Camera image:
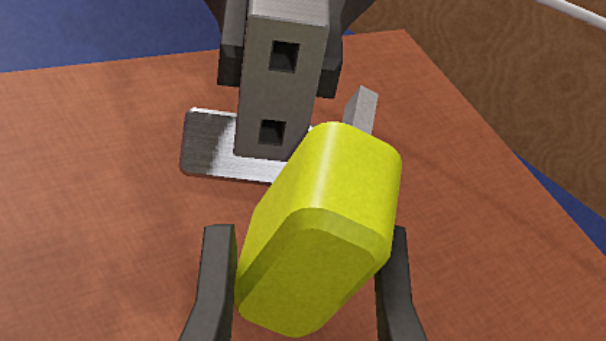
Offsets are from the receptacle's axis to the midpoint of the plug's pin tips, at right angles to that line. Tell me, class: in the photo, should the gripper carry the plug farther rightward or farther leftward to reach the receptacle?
It should carry it farther leftward.

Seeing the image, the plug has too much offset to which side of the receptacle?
The right

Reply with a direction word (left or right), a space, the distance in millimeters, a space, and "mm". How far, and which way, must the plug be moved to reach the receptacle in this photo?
left 13 mm

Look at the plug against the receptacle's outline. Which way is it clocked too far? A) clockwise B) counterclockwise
A

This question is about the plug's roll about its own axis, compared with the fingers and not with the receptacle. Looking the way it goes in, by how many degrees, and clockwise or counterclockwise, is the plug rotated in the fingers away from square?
It's rotated 26° clockwise away from square.

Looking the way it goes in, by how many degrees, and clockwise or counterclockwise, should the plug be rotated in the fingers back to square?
It should be rotated 26° counterclockwise back to square.

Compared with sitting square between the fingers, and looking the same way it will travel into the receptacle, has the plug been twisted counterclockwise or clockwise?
clockwise

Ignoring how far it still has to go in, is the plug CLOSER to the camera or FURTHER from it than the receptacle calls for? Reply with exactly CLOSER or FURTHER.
CLOSER

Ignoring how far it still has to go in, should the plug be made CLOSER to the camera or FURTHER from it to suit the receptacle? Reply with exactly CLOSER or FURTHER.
FURTHER

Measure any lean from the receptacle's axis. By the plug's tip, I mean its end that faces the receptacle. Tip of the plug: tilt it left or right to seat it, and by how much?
Left by 9°

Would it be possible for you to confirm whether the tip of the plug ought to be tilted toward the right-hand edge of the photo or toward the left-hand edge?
It ought to be tilted toward the left-hand edge.
